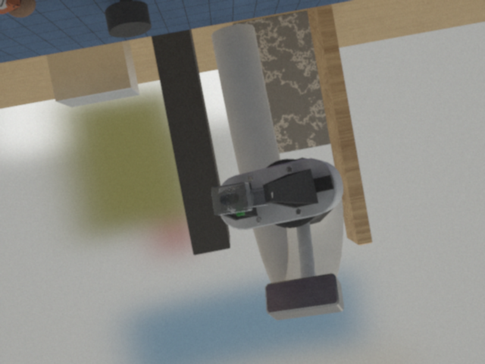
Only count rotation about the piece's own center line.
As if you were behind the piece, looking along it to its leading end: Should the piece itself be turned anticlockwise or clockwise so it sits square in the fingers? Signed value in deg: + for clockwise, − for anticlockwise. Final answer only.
3

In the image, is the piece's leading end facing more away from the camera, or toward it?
Toward

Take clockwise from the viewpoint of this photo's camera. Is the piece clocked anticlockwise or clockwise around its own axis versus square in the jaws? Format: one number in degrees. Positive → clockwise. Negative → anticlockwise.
3
